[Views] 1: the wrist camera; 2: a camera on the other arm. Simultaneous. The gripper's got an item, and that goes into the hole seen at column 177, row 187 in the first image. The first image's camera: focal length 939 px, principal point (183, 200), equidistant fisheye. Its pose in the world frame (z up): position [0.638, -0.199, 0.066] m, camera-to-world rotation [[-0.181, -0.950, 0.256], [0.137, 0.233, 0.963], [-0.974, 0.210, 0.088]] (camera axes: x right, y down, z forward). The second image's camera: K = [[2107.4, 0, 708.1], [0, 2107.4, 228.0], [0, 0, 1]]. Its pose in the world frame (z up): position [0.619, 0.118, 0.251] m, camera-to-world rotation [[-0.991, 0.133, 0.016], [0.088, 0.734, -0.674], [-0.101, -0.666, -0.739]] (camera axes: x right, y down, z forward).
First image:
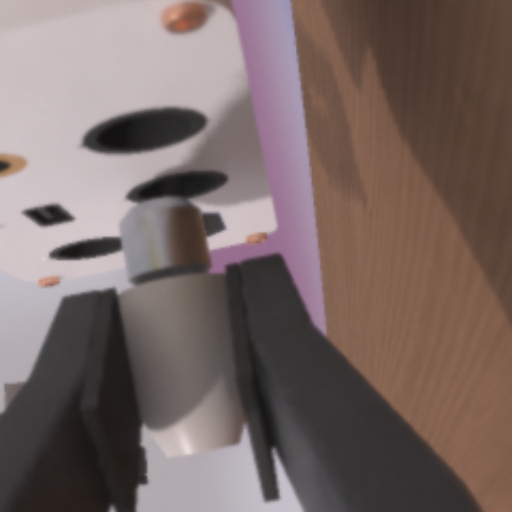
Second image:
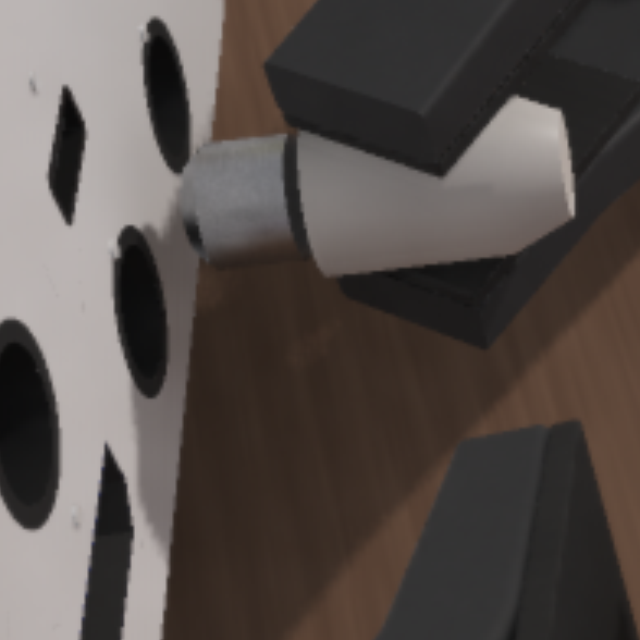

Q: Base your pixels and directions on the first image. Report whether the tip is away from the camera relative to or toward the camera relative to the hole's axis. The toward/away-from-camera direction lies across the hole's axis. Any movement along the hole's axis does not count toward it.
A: Toward
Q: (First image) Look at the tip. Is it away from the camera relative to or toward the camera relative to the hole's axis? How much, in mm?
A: Toward, 11.3 mm
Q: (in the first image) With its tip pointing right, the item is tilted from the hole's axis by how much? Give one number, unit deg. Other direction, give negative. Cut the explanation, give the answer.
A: 0
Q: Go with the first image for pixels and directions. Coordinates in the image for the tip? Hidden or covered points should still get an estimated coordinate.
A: (157, 206)
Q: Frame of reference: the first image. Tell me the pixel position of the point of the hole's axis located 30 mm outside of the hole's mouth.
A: (208, 349)
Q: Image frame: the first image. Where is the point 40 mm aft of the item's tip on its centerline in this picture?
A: (201, 440)
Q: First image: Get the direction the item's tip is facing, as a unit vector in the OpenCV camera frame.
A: [-0.18, -0.95, 0.24]
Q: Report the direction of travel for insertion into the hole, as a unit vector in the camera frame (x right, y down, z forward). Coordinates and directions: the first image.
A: [-0.18, -0.95, 0.26]
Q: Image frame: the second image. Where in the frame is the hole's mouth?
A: (141, 311)
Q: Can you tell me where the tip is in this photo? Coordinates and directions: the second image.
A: (193, 209)
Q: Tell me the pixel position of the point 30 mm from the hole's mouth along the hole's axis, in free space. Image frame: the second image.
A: (415, 274)
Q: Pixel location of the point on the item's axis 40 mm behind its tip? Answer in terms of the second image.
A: (550, 166)
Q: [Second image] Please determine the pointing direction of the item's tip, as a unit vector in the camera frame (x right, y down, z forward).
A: [-0.99, 0.12, 0.03]
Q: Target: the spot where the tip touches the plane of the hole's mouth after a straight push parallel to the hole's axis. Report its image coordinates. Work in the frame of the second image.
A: (143, 216)
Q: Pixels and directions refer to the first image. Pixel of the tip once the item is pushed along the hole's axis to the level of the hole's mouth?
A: (152, 174)
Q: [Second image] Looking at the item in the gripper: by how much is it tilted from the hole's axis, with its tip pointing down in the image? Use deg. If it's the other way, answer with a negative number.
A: -1
